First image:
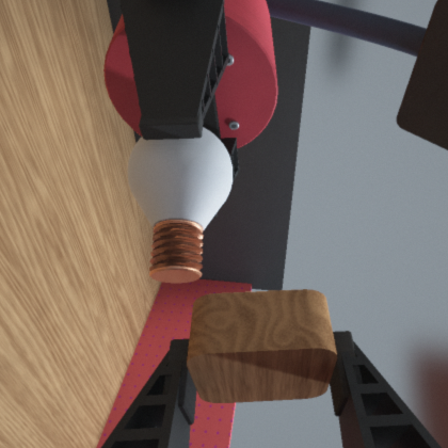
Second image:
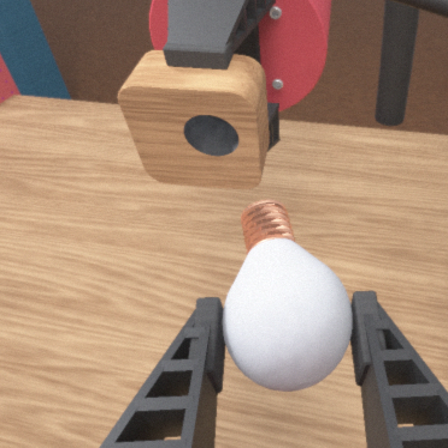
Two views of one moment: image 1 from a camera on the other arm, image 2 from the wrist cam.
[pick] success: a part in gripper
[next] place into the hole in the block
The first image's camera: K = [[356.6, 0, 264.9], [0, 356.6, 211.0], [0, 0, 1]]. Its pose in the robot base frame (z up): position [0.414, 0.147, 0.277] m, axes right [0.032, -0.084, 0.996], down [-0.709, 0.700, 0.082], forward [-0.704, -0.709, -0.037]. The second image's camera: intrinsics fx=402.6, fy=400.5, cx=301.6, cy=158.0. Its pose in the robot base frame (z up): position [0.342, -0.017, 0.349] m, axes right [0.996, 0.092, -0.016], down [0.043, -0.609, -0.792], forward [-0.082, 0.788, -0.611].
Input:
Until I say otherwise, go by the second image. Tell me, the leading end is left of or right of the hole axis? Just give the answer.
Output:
Right
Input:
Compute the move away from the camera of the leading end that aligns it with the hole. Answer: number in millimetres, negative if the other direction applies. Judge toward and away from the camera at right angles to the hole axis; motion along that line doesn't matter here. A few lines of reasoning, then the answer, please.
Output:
The second image: leading end at [263, 213], hole at [211, 136]
The first image: leading end at [175, 276], hole at [271, 313]
Let g be the gap along the axis, d the offset away from the second image's camera, and s the offset to the right in the second image
s ≈ 23.4 mm
In the second image it looks 19.7 mm out along the axis: 0.71 g + 0.7 d - 0.09 s = 19.7
In the first image it looks -30.0 mm across the axis (right is positive): -0.97 d - 0.23 s = -30.0
Solving: g = 5.7 mm, d = 25.4 mm
=> -25.4
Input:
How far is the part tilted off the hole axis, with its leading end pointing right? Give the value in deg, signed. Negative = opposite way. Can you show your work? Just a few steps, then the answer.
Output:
Leading end at [263, 213]
50 mm back along its center line: [296, 356]
If it were straight, that would be at [234, 361]
The difference has a component of 58.3 px right
At about 3.63 px/mm, that's 58.3 / 3.63 = 16.1 mm
Its tail end leans asin(16.1 / 50) = 19° that way, so its leading end points left
=> -19
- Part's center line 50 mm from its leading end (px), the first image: [183, 149]
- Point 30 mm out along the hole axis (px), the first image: [267, 246]
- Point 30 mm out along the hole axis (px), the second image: [183, 212]
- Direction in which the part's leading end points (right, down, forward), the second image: [-0.25, -0.69, 0.68]
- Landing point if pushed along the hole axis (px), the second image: [266, 200]
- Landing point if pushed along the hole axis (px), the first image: [173, 292]
